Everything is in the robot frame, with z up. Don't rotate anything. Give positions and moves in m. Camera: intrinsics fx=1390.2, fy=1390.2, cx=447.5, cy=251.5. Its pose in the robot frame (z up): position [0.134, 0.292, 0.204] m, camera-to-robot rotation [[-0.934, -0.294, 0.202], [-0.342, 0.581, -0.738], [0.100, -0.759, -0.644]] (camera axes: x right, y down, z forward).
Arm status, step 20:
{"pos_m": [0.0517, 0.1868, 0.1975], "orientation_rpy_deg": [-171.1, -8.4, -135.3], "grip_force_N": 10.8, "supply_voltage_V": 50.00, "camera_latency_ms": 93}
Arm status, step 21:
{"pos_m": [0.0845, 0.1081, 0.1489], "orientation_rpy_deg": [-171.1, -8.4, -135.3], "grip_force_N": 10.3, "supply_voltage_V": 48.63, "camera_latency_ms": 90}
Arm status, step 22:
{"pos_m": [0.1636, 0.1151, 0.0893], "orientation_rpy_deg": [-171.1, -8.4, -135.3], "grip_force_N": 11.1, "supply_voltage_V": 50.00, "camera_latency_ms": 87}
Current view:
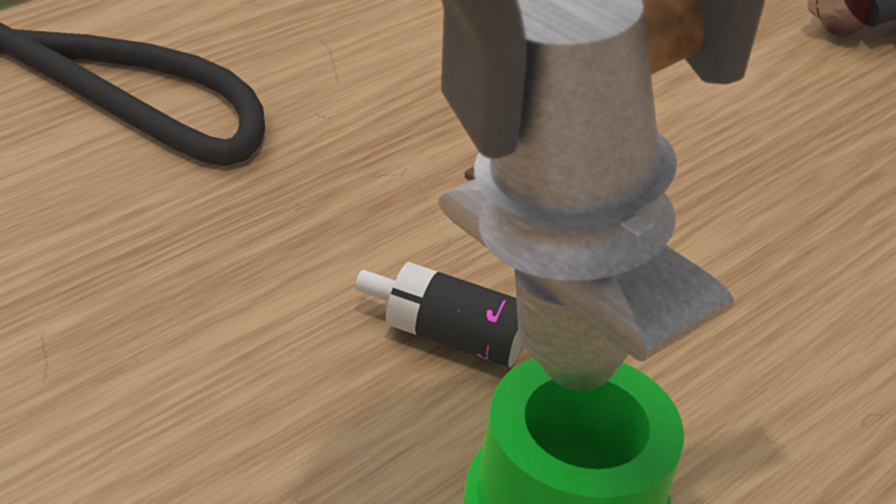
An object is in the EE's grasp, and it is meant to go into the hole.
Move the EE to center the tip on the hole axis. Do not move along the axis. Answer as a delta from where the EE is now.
[-0.0035, 0.0028, 0.0000]
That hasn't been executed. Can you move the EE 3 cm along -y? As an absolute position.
[0.1636, 0.0851, 0.0893]
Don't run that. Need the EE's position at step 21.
[0.0845, 0.1081, 0.1489]
